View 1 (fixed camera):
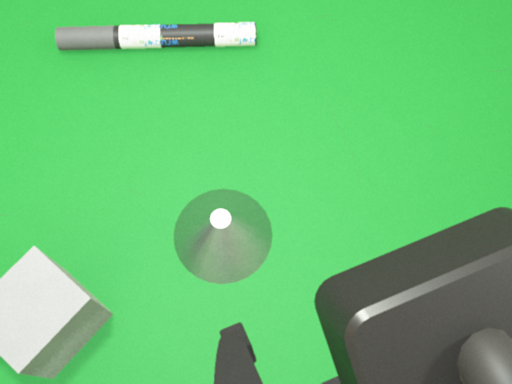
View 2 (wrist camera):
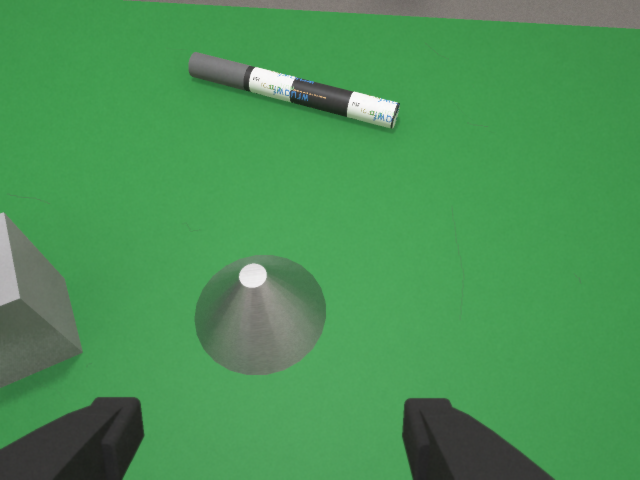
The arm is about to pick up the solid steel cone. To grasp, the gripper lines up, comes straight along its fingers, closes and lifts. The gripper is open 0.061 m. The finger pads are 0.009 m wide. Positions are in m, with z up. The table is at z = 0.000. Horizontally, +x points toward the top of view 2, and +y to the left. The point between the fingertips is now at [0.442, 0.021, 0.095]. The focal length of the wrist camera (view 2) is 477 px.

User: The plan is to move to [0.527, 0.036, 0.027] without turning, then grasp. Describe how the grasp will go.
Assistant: It slips out of the fingers as they lift.

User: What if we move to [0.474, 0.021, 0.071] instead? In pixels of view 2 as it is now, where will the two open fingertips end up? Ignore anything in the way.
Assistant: [188, 328] and [382, 329]

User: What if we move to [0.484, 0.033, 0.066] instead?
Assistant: [160, 305] and [342, 306]

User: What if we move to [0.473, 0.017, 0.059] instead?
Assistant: [209, 347] and [390, 348]

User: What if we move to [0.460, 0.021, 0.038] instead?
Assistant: [202, 402] and [373, 403]

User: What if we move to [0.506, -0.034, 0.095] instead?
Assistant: [364, 201] and [560, 202]

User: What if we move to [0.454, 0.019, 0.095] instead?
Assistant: [163, 366] and [408, 367]

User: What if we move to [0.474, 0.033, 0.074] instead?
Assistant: [146, 325] and [344, 326]

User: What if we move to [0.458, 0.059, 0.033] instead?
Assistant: [98, 412] and [267, 412]
